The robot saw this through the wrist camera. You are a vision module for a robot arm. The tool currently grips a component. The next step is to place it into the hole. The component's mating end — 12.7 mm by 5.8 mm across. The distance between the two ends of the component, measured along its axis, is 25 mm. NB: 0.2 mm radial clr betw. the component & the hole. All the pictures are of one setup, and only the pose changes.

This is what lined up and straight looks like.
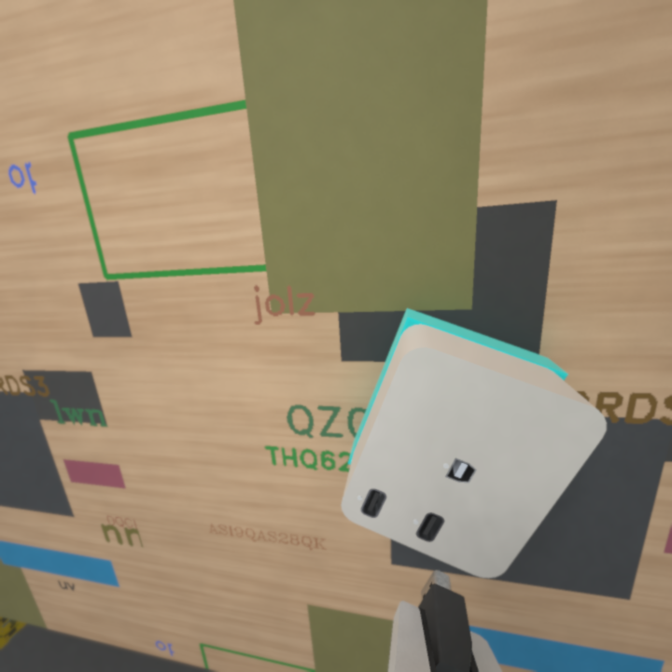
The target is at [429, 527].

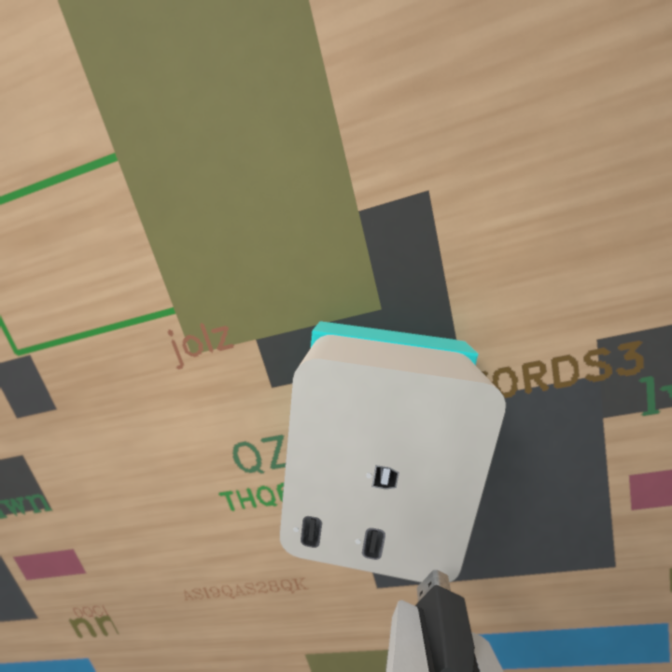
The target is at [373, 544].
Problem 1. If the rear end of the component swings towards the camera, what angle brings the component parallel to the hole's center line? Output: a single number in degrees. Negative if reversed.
6
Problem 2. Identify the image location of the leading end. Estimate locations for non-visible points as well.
[432, 581]
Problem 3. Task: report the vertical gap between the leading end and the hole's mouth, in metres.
0.0122

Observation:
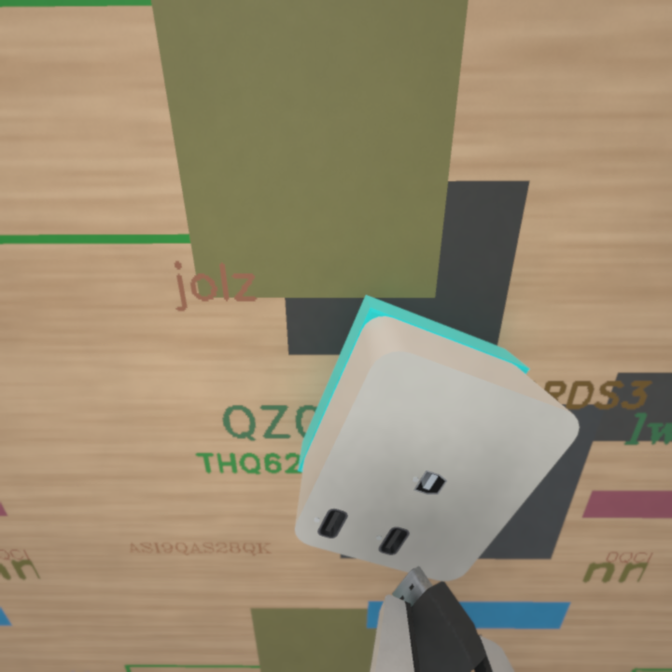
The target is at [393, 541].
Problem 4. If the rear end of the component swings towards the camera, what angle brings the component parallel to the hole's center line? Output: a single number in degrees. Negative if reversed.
19
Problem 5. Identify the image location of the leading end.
[405, 579]
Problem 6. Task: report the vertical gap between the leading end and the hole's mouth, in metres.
0.0130

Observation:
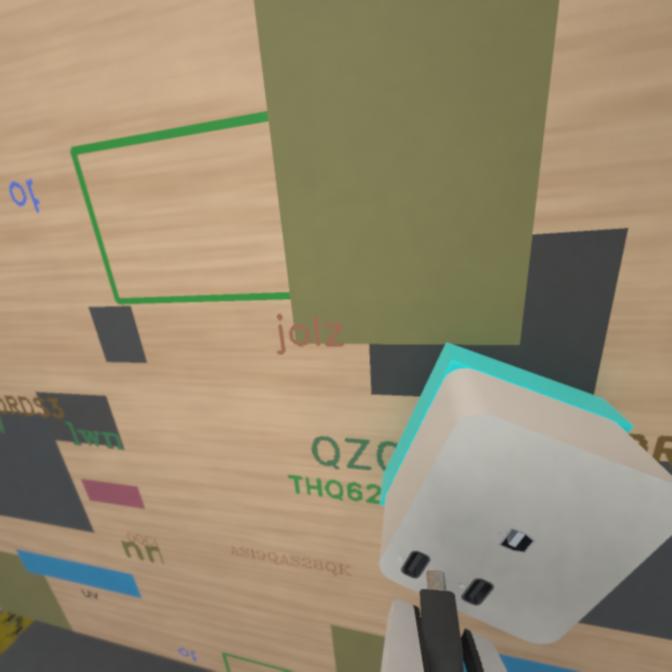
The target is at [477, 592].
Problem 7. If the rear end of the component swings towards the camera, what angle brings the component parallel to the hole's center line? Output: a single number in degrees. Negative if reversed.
7
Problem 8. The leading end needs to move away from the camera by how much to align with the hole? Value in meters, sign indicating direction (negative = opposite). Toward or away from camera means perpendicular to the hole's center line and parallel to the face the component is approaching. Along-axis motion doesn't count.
0.0200
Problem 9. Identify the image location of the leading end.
[436, 581]
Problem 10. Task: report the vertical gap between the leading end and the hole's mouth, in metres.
0.0111

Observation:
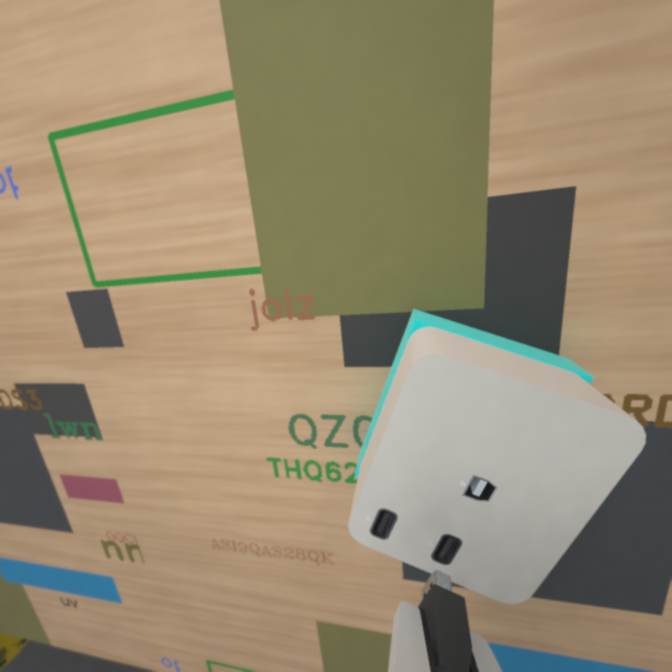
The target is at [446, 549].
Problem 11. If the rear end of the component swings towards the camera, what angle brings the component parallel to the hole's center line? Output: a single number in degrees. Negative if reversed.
2
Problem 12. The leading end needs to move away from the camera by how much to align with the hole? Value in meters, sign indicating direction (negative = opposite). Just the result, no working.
-0.0005
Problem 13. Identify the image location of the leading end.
[435, 583]
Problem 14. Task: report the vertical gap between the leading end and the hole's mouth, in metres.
0.0121

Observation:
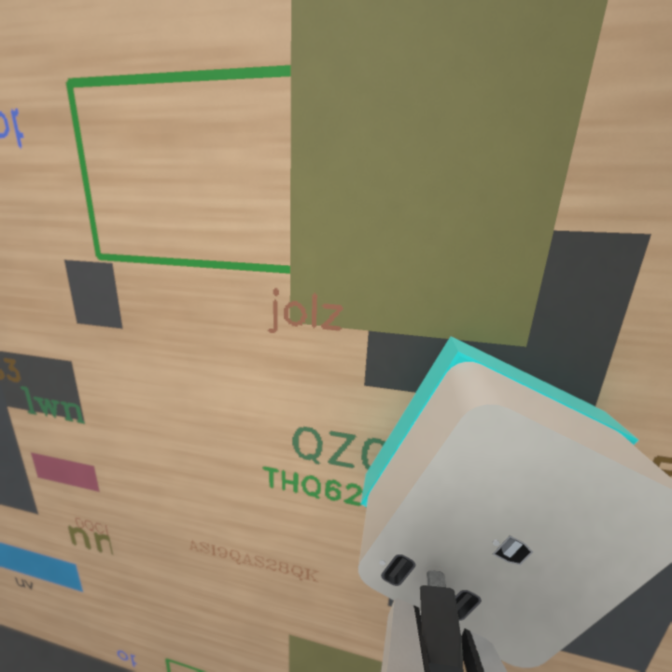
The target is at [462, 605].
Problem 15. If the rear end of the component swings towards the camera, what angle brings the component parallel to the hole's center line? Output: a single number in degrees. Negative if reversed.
0
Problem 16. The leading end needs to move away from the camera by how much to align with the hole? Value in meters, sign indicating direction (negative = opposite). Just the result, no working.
0.0099
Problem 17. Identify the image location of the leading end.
[436, 585]
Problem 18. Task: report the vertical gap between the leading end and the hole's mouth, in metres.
0.0012

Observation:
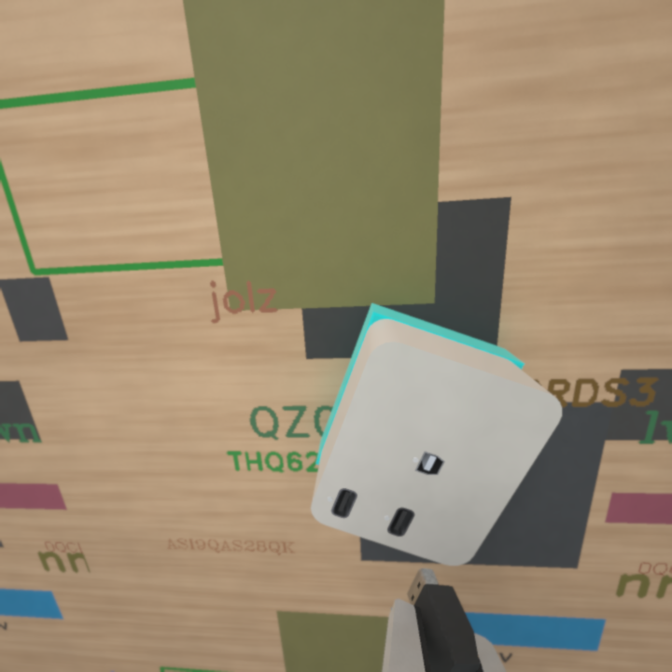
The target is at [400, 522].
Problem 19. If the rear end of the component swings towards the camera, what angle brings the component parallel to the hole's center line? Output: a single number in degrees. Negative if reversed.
3
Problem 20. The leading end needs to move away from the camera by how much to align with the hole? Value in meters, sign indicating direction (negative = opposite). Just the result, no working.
-0.0022
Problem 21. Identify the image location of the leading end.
[419, 582]
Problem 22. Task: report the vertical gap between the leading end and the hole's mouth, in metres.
0.0215

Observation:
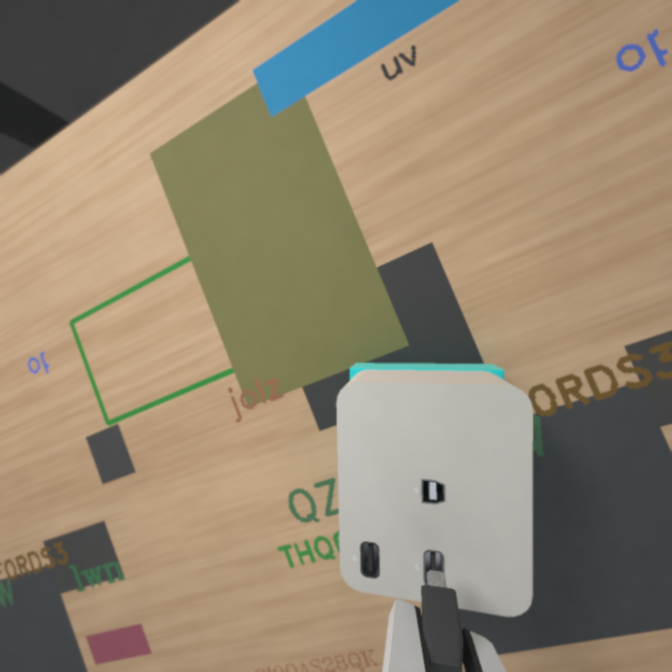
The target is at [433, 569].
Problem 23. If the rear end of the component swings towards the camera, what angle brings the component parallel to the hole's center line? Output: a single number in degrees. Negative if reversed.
14
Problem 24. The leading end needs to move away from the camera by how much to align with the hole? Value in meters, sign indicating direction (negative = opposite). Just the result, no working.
0.0049
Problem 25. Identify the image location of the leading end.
[436, 585]
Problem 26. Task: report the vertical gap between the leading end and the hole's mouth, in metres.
0.0130
